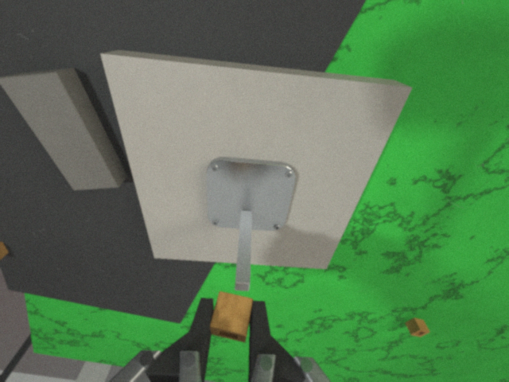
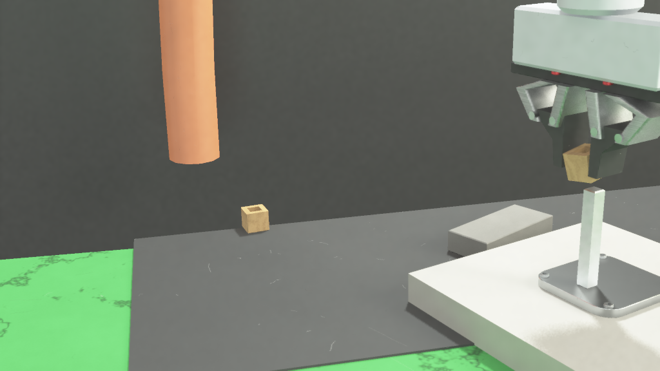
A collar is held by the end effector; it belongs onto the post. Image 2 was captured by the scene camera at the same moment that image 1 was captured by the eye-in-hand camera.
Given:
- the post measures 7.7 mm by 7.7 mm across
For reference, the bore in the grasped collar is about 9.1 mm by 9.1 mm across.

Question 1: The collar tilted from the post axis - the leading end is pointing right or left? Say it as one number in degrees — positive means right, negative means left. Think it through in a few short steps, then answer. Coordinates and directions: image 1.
Leading end at (236, 300)
10 mm back along its center line: (230, 322)
If it were straight, that would be at (234, 321)
The difference has a component of 3.6 px left
At about 2.15 px/mm, that's 3.6 / 2.15 = 1.7 mm
Its rear end leans asin(1.7 / 10) = 10° that way, so its leading end points right
Answer: 10

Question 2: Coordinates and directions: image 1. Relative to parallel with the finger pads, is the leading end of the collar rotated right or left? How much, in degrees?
9° right

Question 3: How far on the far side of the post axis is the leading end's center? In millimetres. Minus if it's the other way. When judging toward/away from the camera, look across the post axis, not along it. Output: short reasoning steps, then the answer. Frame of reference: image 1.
Image 1: leading end at (236, 300), post at (242, 287)
Image 2: leading end at (590, 176), post at (594, 189)
Let g be the gap along the axis, d the offset away from image 1's camera, and s the offset to the right in image 1
s ≈ -2.7 mm
In image 1 it looks 6.0 mm out along the axis: 0.86 g + 0.51 d + 0.01 s = 6.0
In image 2 it looks 6.5 mm out along the axis: 0.95 g - 0.24 d - 0.2 s = 6.5
Solving: g = 6.5 mm, d = 0.9 mm
Answer: 0.9

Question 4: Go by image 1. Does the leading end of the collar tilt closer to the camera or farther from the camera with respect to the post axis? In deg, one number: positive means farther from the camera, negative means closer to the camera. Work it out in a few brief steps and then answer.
Leading end at (236, 300)
10 mm back along its center line: (230, 322)
If it were straight, that would be at (234, 321)
The difference has a component of 1.8 px farther from the camera
At about 0.99 px/mm, that's 1.8 / 0.99 = 1.8 mm
Its rear end leans asin(1.8 / 10) = 10° that way, so its leading end points closer to the camera
Answer: -10

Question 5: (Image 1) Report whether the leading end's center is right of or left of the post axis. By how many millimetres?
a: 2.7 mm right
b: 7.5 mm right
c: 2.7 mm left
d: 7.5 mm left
c

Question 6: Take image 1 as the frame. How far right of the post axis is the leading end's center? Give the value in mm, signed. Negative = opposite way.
-2.7
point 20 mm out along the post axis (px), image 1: (239, 329)
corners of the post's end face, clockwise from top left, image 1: (236, 283), (248, 284), (247, 291), (235, 290)
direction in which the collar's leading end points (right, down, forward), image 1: [0.19, -0.71, 0.68]
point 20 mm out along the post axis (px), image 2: (597, 152)
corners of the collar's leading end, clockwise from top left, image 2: (567, 180), (589, 169), (613, 172), (591, 183)
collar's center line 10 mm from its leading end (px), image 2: (586, 158)
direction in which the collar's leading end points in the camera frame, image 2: [0.27, 0.93, 0.27]
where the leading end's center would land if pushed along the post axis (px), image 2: (589, 188)
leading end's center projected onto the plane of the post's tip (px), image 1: (236, 288)
